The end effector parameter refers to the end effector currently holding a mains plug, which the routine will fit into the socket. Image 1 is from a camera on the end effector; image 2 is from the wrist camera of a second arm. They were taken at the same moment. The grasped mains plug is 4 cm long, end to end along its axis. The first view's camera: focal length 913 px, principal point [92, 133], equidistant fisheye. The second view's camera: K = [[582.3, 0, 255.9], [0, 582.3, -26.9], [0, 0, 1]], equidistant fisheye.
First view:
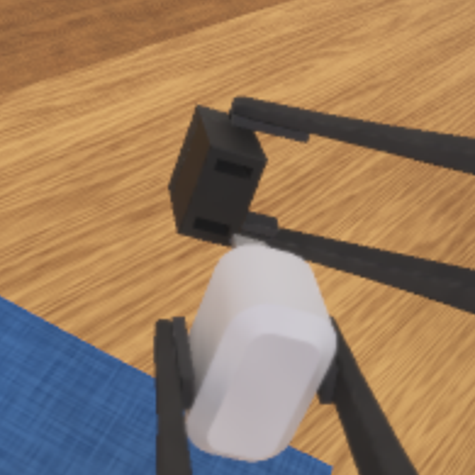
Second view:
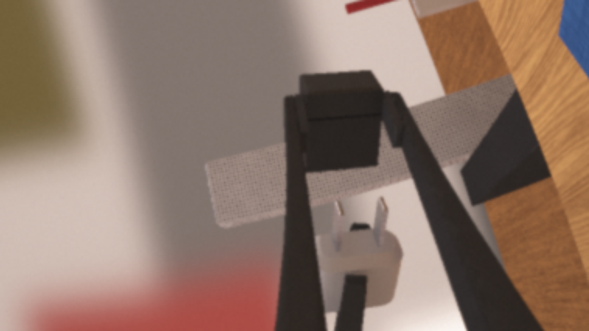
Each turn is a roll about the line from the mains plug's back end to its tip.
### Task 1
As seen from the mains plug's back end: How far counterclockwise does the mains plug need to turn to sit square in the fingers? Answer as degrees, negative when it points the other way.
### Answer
17

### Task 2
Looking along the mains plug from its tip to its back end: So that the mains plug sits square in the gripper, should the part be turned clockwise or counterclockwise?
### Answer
clockwise

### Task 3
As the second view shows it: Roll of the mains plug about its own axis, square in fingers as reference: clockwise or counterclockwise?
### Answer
counterclockwise

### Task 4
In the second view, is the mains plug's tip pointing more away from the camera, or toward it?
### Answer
toward

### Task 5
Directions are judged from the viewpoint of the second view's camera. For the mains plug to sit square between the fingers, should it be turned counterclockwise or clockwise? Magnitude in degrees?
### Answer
clockwise, 17°
